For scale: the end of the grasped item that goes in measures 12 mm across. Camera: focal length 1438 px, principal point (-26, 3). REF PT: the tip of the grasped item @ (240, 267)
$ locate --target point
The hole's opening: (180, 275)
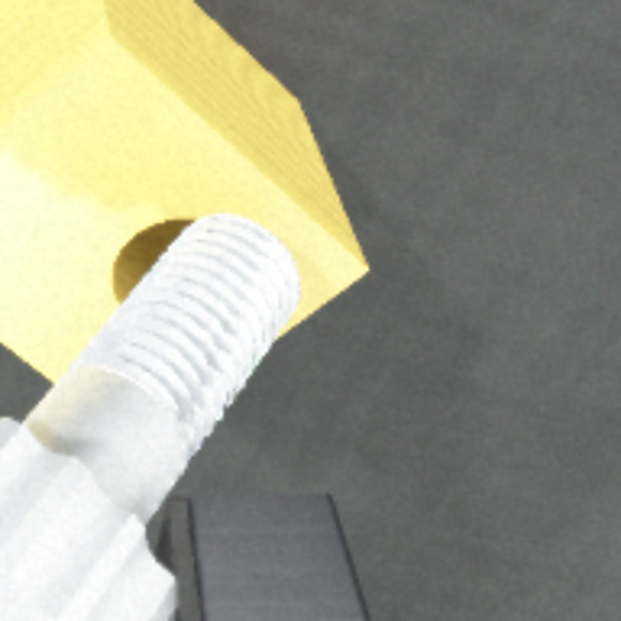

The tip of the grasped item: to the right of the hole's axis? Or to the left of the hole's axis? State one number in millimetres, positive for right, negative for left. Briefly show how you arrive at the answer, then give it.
Tip at (240, 267), hole at (180, 275)
Gap along the axis ≈ 3.1 mm
Pushed straight in, it lands at (234, 247)
Its miss has a component of 59.6 px right
Scale that way ≈ 10.86 px/mm
Offset = 59.6 / 10.86 = 5.5 mm
Answer: 5.5

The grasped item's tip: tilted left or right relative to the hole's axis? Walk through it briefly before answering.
Tip at (240, 267)
30 mm back along its center line: (78, 480)
If it were straight, that would be at (314, 524)
The difference has a component of 219.9 px left
At about 13.69 px/mm, that's 219.9 / 13.69 = 16.1 mm
Its rear end leans asin(16.1 / 30) = 32° that way, so its tip points right
Answer: Right

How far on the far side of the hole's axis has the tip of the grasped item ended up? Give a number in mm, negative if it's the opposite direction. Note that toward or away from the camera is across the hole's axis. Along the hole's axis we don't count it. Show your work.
Tip at (240, 267), hole at (180, 275)
Gap along the axis ≈ 3.1 mm
Pushed straight in, it lands at (234, 247)
Its miss has a component of 15.7 px to the near side
Scale that way ≈ 8.71 px/mm
Offset = 15.7 / 8.71 = 1.8 mm
Answer: -1.8
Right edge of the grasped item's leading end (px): (299, 272)
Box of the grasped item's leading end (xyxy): [182, 212, 301, 322]
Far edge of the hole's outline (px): (194, 328)
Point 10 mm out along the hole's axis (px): (196, 346)
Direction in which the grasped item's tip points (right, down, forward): [0.54, -0.39, 0.74]
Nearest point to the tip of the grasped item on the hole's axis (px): (185, 296)
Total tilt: 33°
